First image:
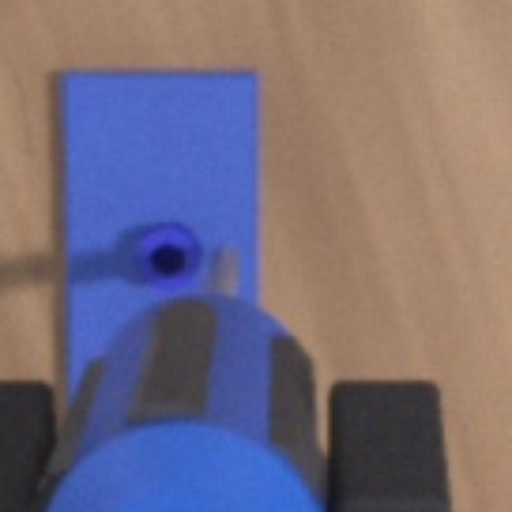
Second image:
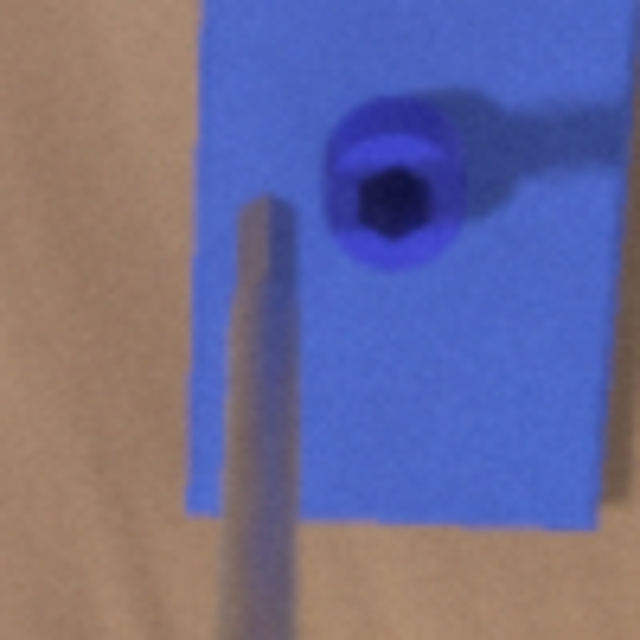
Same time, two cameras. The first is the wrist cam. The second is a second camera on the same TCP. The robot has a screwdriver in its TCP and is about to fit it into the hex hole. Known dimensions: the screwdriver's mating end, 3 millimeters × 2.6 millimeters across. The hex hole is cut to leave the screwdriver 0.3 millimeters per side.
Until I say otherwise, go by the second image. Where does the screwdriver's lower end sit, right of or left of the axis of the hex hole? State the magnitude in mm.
left, 5.5 mm
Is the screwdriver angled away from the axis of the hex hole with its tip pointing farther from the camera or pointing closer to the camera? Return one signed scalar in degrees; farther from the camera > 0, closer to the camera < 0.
0
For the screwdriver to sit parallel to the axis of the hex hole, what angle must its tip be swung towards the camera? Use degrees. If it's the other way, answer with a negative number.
0
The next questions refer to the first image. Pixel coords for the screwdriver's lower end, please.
[223, 258]
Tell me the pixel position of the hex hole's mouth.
[167, 260]
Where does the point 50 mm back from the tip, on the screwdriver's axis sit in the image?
[209, 361]
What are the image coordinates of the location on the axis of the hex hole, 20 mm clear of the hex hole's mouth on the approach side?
[159, 295]
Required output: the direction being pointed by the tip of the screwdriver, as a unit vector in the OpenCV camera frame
[0.01, -0.24, 0.97]
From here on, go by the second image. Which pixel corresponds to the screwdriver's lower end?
[268, 222]
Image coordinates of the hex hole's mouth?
[395, 203]
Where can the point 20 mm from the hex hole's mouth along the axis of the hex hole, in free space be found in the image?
[397, 398]
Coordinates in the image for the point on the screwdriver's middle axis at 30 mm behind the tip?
[259, 532]
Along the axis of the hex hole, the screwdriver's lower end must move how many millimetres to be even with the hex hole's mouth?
1.5 mm
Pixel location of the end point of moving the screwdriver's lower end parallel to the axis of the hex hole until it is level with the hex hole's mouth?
[269, 208]
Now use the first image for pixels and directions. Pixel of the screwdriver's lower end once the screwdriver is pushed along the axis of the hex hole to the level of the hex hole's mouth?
[223, 255]
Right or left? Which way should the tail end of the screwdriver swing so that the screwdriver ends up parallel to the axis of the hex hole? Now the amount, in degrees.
0 degrees
